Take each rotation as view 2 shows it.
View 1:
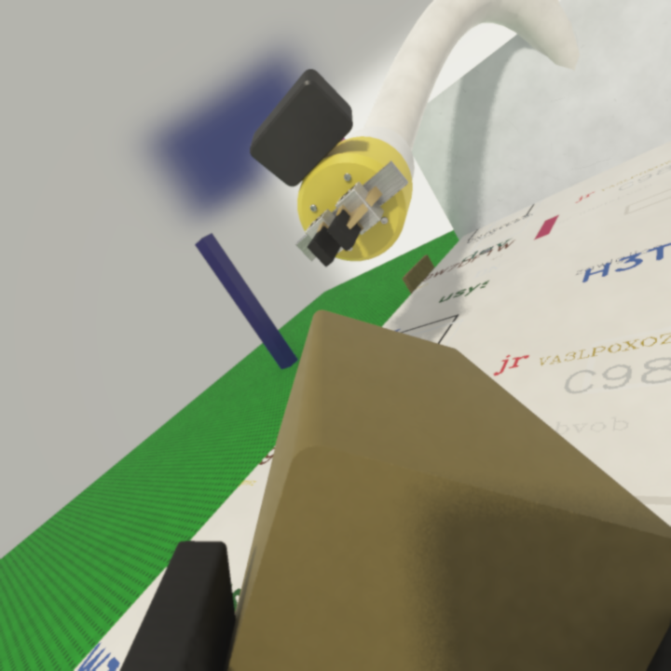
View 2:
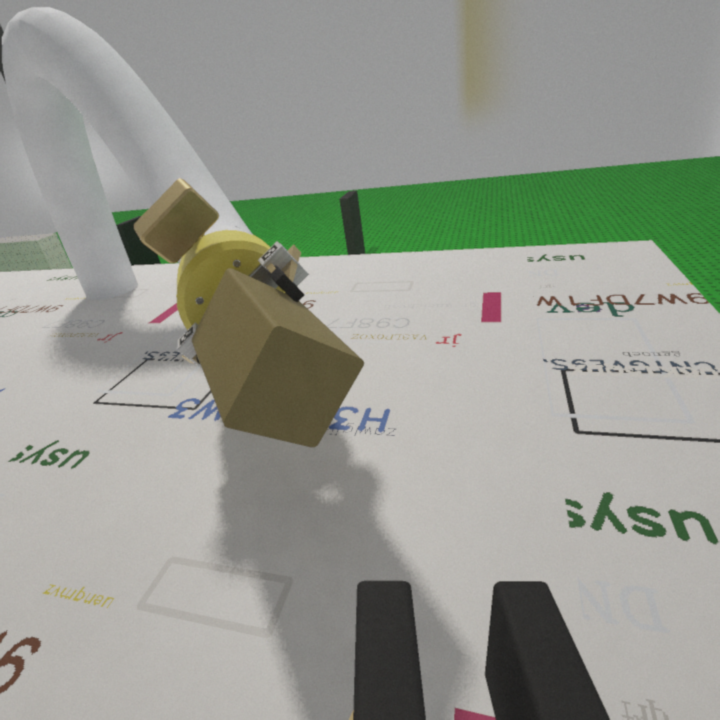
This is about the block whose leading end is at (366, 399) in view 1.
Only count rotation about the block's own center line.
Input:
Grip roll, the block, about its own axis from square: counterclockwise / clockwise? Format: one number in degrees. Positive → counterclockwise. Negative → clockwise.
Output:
+17
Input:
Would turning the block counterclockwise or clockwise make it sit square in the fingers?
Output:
Clockwise
